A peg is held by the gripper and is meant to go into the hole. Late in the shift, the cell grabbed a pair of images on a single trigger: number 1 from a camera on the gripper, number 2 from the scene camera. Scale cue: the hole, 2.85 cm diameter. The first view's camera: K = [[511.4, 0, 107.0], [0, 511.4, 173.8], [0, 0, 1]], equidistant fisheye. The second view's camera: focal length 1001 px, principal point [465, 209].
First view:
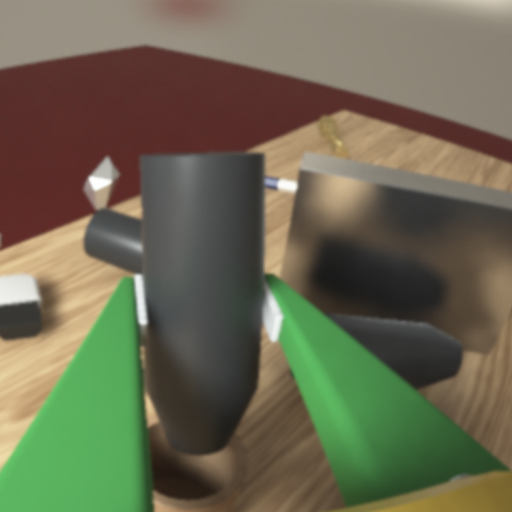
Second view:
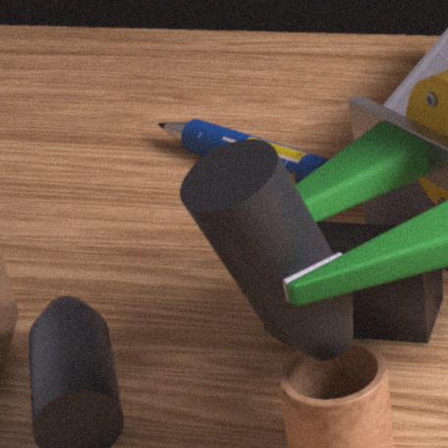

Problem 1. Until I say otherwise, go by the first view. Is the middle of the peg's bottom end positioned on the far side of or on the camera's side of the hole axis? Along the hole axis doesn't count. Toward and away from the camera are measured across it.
camera's side

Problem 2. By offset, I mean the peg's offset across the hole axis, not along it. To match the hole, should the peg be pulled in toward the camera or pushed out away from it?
Pushed out

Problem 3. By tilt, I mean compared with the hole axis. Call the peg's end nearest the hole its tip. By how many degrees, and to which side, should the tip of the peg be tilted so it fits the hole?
7° to the left

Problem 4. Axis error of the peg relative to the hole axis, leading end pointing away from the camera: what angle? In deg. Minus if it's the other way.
-20

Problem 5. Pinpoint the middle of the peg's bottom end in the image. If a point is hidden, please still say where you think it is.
[199, 438]

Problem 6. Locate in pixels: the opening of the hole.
[186, 456]

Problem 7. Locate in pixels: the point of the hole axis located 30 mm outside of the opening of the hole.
[199, 383]

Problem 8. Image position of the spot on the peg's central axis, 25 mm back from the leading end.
[202, 351]

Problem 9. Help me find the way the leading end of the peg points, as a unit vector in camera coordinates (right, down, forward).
[0.03, 1.00, 0.06]

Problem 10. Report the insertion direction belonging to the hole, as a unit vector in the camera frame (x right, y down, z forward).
[0.00, 0.91, 0.41]

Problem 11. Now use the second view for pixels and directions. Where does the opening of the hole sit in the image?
[332, 370]

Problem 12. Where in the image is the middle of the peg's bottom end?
[329, 340]

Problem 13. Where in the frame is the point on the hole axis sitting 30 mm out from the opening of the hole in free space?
[323, 289]

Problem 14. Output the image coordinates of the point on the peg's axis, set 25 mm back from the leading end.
[297, 288]

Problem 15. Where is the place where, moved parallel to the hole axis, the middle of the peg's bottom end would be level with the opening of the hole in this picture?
[332, 365]

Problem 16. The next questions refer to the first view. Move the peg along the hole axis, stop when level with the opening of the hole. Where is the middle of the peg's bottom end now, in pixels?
[194, 459]

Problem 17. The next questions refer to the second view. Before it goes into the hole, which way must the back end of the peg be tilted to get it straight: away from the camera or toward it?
The back end must be tilted 12° away from the camera.

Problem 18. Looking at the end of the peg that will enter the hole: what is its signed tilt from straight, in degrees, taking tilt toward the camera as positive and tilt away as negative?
-12°
